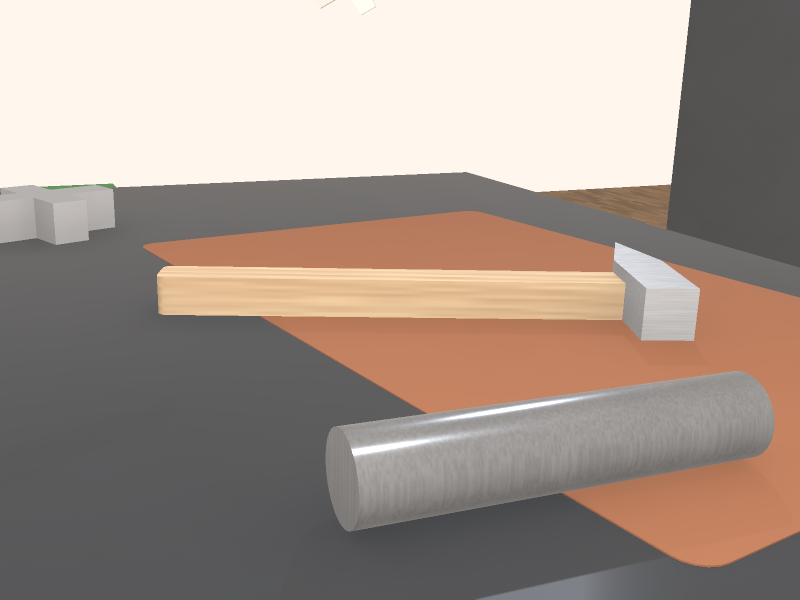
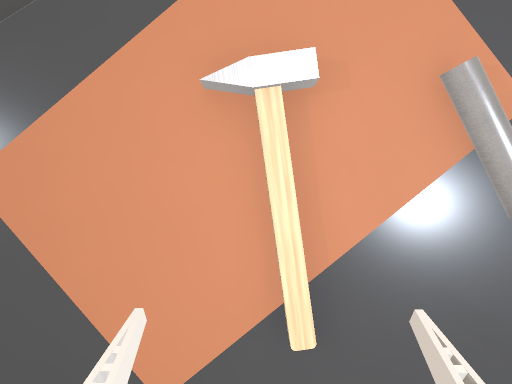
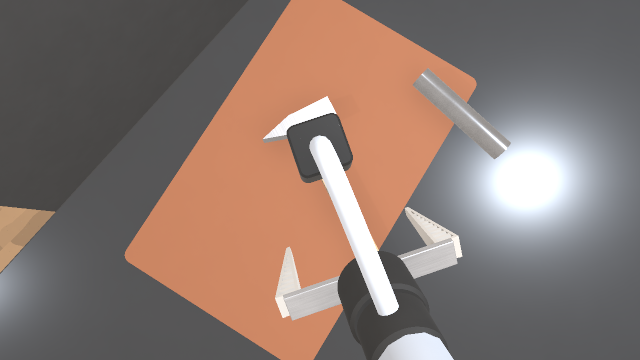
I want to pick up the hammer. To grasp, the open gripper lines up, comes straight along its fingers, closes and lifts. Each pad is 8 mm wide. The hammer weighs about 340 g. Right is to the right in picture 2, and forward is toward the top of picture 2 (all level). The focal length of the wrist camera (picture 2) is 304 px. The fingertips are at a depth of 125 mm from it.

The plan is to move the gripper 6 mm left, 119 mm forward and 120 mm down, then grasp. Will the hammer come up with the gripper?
Yes.
